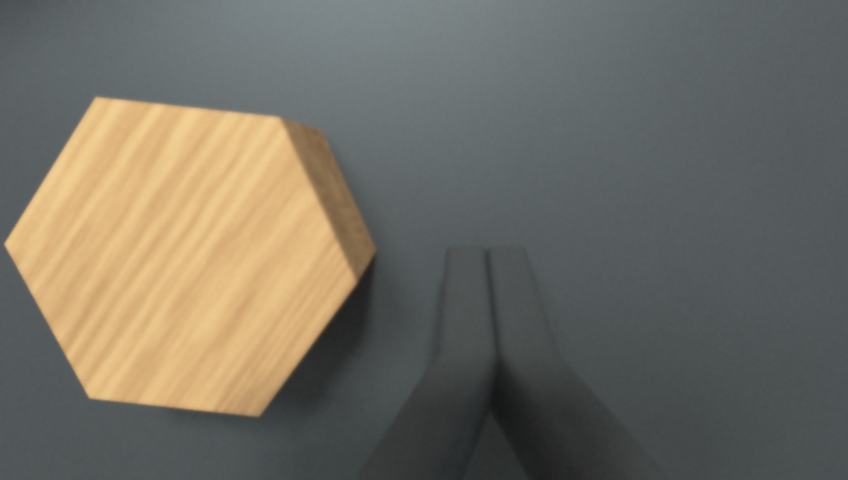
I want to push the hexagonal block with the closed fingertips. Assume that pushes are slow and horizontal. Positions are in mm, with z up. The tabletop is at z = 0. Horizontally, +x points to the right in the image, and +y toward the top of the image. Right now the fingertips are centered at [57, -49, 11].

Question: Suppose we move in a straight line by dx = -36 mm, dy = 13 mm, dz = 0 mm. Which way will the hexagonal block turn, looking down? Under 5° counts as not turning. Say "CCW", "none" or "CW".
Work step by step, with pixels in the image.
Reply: The push goes from [483, 281] to [291, 212].
In the image, it goes mostly left.
The center of mass is at [219, 247]. Projected to the push's height, it's at [229, 243].
The push's line passes above the center of mass.
Pushing left, above the center of mass, turns it counterclockwise.
Answer: CCW
